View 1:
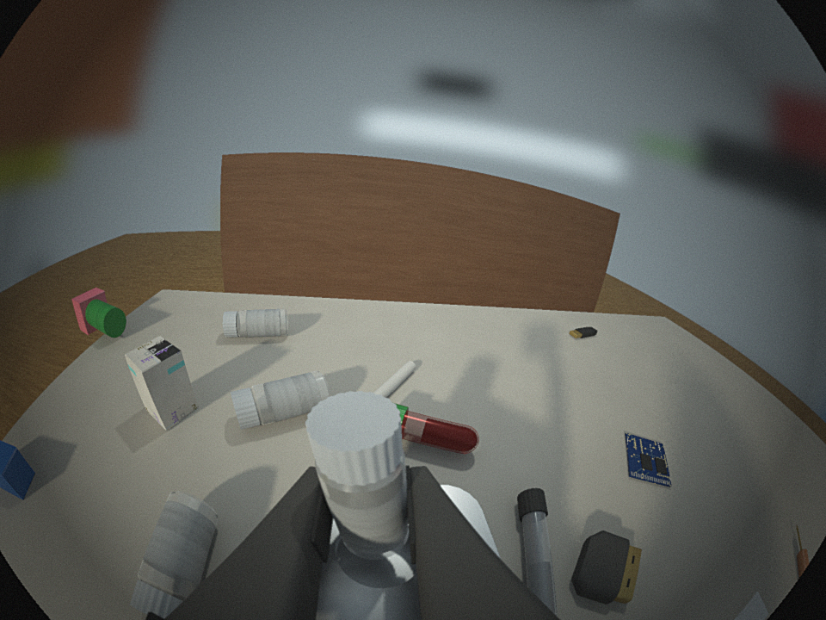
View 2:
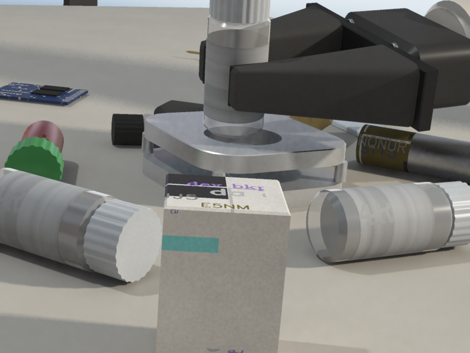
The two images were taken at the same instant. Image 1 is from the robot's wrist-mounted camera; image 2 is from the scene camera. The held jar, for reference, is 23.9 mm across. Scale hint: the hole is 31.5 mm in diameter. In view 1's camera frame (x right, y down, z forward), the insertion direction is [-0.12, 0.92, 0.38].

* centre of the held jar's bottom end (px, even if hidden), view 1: [375, 533]
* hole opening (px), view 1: [379, 549]
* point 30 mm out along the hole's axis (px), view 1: [384, 516]
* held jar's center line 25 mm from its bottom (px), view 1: [367, 497]
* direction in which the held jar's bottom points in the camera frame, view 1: [0.02, 0.95, 0.31]
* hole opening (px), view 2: [242, 135]
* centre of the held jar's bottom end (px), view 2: [232, 128]
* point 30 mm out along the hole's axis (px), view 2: [248, 60]
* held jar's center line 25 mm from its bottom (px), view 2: [236, 68]
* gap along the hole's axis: 3.3 mm
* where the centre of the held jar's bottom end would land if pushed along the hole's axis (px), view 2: [232, 136]
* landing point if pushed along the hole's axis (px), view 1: [374, 537]

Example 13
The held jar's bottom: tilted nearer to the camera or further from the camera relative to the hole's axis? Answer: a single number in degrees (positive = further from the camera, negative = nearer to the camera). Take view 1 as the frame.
-4.2

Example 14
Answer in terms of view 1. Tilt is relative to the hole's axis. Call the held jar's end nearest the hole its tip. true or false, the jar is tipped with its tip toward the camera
true

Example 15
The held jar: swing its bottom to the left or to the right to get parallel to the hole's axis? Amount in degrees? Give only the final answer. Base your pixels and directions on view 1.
8.4° left

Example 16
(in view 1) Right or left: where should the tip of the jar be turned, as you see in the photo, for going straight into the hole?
left

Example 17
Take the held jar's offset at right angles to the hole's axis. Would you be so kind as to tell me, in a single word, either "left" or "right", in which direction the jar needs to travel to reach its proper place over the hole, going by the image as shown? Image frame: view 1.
right

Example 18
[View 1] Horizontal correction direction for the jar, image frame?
right

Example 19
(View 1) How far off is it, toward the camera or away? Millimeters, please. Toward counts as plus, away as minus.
-5.2 mm
